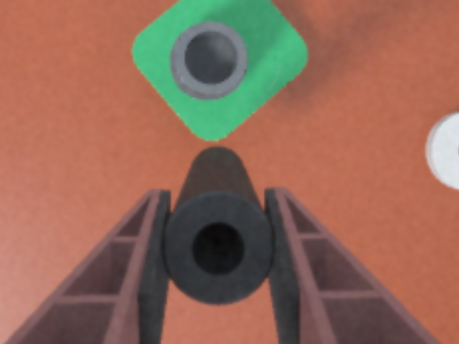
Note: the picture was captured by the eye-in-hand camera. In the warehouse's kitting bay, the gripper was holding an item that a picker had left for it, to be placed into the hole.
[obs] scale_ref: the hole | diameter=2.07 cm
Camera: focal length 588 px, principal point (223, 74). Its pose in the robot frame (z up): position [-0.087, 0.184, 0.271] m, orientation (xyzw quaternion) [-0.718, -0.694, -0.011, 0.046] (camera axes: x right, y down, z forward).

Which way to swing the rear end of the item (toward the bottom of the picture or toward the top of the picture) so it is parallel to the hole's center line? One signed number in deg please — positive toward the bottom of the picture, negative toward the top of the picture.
0

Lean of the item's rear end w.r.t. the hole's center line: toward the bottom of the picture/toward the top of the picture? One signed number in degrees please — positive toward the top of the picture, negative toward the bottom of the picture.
0

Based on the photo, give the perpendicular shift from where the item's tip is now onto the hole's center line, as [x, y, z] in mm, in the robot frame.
[-43.2, -0.1, 0.0]

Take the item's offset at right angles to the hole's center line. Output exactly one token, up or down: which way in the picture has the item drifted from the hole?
down

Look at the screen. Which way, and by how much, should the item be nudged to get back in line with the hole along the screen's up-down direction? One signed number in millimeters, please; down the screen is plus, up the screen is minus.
-43 mm

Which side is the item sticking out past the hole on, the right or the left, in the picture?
right

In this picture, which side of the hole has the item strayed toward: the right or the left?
It has strayed toward the right.

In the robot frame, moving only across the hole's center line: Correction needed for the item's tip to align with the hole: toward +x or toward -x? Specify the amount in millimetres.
43 mm -x

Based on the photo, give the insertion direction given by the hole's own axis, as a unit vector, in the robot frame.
[0.00, 0.00, -1.00]

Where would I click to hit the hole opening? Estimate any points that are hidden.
(211, 57)

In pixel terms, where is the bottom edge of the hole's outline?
(211, 84)

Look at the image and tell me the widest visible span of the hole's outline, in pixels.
54

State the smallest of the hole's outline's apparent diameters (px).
53

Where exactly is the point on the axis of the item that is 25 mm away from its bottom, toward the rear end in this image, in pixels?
(217, 183)

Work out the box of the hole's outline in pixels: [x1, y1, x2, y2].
[184, 30, 237, 84]

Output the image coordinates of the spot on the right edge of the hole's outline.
(238, 57)

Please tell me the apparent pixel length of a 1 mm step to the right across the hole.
2.6

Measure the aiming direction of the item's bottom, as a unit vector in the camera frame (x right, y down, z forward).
[-0.01, 0.05, 1.00]

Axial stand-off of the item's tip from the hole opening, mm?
Can't tell exactly when looking along the axis: roughly 0 to 21 mm. A side view would help.

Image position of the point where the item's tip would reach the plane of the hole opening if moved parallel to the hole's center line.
(215, 170)

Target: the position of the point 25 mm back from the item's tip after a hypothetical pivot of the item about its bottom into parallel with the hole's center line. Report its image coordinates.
(222, 183)

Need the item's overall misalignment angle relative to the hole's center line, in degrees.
4
